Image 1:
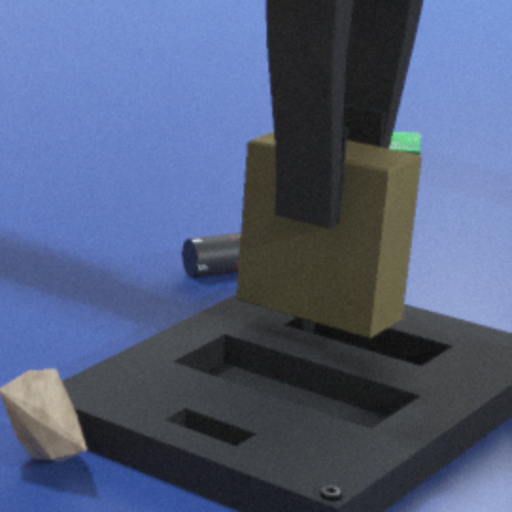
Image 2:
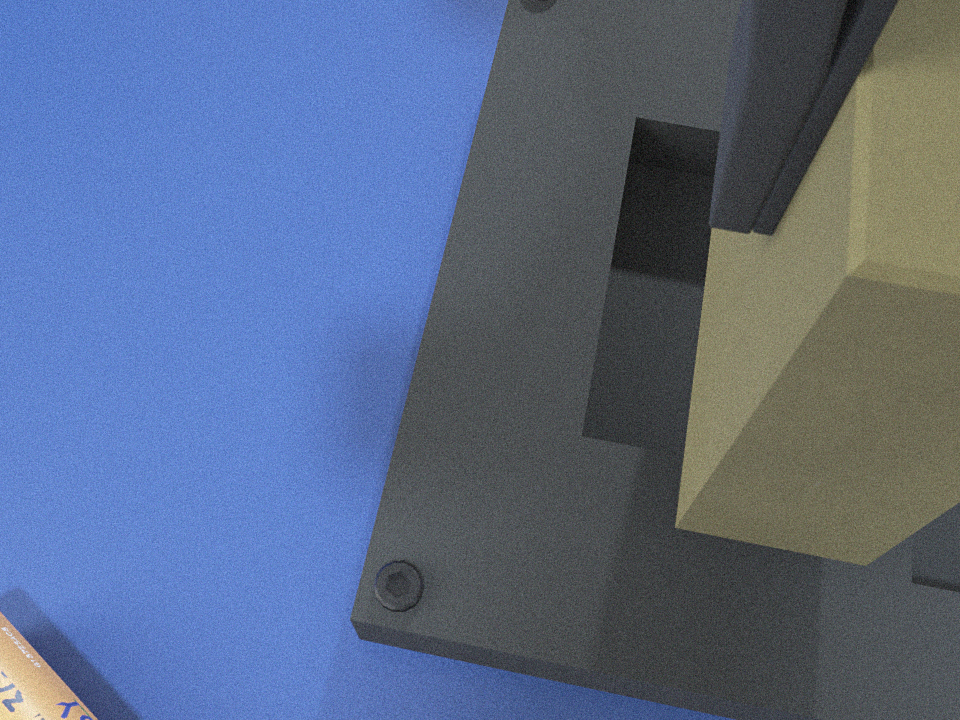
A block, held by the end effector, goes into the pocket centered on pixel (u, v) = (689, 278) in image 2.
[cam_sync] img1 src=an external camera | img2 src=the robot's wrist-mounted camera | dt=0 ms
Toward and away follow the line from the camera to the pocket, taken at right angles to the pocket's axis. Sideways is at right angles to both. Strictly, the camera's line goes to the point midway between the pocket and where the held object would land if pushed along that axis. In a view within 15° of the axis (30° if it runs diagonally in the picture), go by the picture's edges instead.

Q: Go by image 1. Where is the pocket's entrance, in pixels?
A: (366, 335)
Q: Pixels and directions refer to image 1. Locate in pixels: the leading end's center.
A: (317, 310)
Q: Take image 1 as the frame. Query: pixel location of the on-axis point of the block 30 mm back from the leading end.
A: (324, 238)
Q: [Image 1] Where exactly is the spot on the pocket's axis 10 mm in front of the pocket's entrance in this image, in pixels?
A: (368, 311)
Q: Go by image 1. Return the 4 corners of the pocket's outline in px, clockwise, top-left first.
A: (282, 324), (316, 306), (453, 346), (421, 366)
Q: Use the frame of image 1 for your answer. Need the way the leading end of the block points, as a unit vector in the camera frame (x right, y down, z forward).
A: [0.03, 0.91, 0.41]
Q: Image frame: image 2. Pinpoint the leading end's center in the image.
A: (783, 347)
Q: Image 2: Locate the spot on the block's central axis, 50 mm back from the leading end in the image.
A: (933, 118)
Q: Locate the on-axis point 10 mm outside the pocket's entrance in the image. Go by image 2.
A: (703, 244)
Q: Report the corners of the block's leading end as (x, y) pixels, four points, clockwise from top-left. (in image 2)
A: (723, 171), (871, 196), (856, 559), (681, 524)
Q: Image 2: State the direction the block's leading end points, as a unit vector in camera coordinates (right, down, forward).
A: [-0.01, 0.43, 0.90]
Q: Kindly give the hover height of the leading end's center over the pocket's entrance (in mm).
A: 10.5 mm
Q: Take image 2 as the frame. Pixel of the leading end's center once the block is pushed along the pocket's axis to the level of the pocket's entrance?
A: (763, 378)
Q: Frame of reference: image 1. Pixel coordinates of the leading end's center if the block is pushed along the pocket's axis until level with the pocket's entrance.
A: (315, 334)
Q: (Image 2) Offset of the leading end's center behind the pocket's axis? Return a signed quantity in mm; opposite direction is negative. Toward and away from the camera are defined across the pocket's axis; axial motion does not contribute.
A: -10.1
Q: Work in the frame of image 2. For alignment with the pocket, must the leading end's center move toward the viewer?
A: No
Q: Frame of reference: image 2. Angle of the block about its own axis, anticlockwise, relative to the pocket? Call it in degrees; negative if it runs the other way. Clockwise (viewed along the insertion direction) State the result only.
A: 0.0
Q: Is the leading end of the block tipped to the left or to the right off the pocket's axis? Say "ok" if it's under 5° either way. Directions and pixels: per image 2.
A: ok
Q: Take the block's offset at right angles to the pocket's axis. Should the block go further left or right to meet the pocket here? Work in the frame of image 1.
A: right
